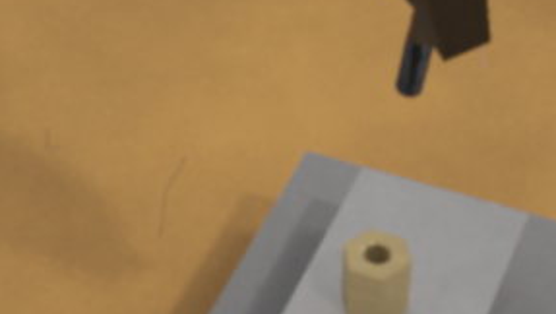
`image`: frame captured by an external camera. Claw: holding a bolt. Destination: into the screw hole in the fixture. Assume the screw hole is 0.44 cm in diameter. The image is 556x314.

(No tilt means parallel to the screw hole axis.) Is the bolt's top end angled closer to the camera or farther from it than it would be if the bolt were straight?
It's angled closer to the camera.

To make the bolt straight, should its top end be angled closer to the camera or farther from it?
It should be angled farther from the camera.

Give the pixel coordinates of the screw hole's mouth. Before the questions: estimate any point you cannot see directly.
(377, 252)

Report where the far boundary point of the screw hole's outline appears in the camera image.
(378, 242)

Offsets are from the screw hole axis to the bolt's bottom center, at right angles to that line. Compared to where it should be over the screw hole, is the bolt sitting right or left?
right

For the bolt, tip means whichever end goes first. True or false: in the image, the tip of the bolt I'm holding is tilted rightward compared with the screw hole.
False

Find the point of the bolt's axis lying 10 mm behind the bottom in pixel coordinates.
(421, 36)

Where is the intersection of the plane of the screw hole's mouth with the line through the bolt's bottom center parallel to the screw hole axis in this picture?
(394, 265)

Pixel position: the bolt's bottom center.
(408, 88)

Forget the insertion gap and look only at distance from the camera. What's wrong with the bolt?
Too close to the camera.

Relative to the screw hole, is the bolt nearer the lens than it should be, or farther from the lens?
Nearer

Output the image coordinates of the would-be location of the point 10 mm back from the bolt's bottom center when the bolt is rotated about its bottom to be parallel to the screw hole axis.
(413, 30)
